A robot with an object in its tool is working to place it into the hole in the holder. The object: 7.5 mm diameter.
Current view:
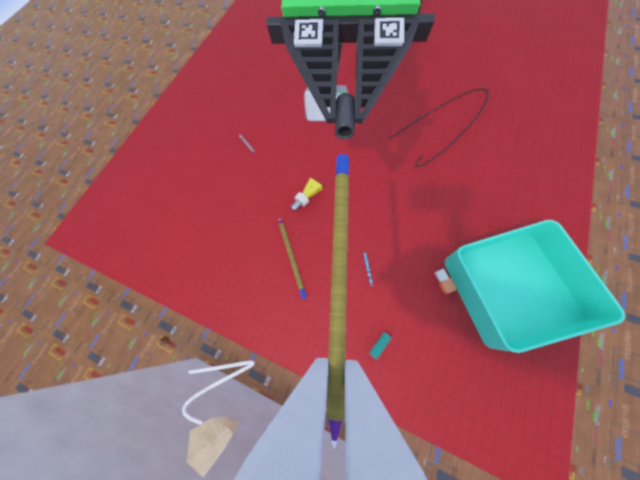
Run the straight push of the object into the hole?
No. Shift the object 1 mm right and 4 mm toward the camera. Then guide it straight in.

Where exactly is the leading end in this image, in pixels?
(342, 157)

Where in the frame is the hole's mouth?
(344, 132)

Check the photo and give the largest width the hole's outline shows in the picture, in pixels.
13 px

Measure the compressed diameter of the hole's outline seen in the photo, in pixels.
10 px

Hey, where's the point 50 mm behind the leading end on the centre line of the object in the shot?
(340, 233)

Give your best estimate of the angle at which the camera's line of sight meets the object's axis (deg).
51°

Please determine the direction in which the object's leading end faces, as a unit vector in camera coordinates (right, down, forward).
[0.06, -0.94, 0.34]

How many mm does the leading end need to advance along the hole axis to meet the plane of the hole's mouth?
15 mm

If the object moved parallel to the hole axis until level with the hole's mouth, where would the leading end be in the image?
(343, 137)

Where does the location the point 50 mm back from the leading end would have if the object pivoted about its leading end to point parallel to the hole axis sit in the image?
(340, 233)
